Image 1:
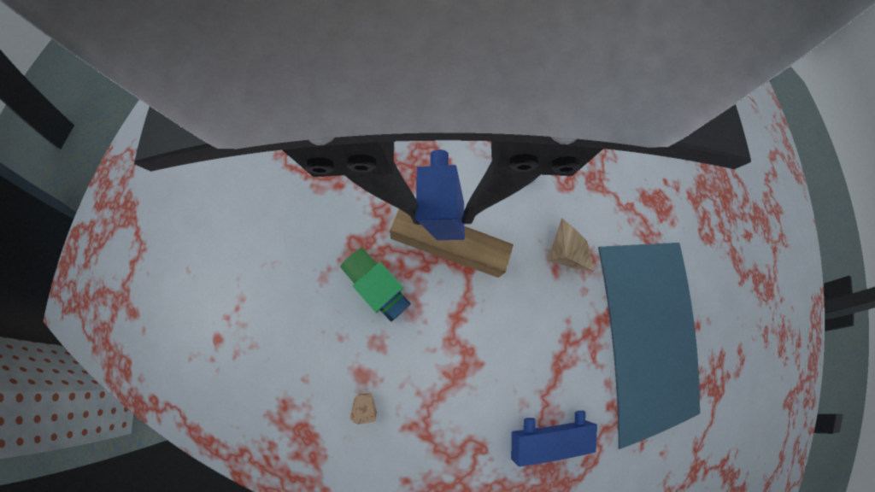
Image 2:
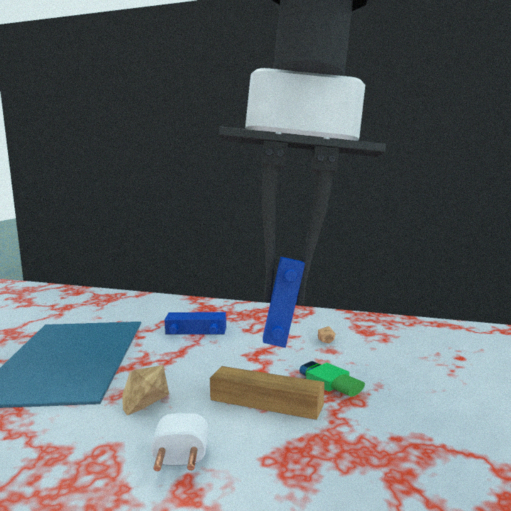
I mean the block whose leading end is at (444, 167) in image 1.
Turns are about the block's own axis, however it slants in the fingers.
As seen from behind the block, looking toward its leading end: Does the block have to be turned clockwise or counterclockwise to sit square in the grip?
Clockwise
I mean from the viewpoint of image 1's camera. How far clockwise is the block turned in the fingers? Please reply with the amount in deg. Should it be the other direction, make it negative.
-7
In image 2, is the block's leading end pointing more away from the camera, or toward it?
Toward
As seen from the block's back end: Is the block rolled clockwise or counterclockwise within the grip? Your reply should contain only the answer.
Counterclockwise
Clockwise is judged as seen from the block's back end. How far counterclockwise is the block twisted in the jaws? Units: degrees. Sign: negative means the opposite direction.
7
